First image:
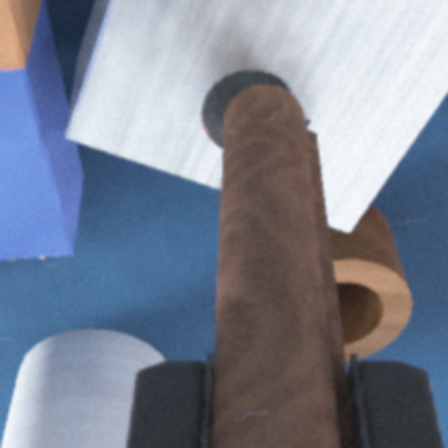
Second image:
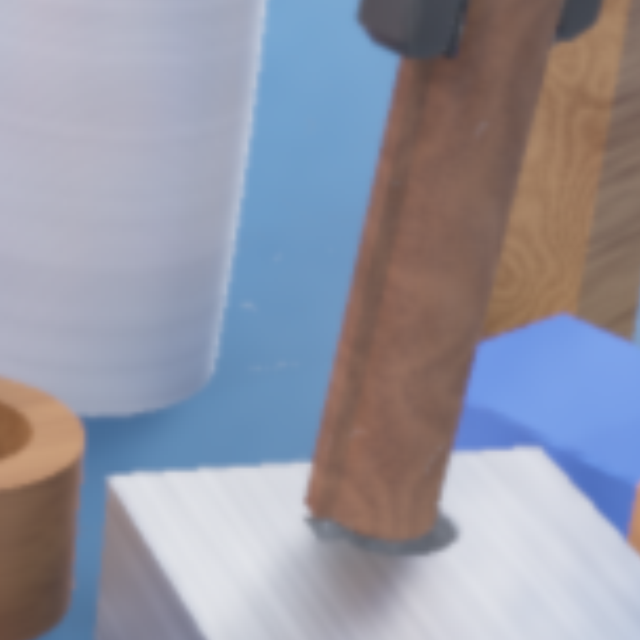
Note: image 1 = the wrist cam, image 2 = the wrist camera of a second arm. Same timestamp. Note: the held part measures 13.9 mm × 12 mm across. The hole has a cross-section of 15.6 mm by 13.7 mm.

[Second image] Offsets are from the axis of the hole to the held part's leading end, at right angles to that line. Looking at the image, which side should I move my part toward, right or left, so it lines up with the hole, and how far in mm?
Right, 1.6 mm
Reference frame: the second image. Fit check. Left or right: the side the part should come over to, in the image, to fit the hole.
Right
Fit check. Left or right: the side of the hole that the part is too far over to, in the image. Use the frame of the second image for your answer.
Left
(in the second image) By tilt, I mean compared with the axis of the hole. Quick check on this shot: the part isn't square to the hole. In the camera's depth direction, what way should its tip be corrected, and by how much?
Away from the camera, 1.8°
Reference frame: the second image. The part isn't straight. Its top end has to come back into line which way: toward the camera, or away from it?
toward
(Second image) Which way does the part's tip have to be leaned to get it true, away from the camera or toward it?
Away
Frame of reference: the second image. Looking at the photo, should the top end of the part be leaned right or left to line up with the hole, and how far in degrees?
Left, 4.5°
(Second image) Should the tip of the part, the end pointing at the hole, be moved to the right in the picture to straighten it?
Yes
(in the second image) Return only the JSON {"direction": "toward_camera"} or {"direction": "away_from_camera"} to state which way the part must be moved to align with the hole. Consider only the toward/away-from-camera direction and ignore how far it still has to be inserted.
{"direction": "away_from_camera"}
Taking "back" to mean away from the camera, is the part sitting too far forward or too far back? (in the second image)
too far forward
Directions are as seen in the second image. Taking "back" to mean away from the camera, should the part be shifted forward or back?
back
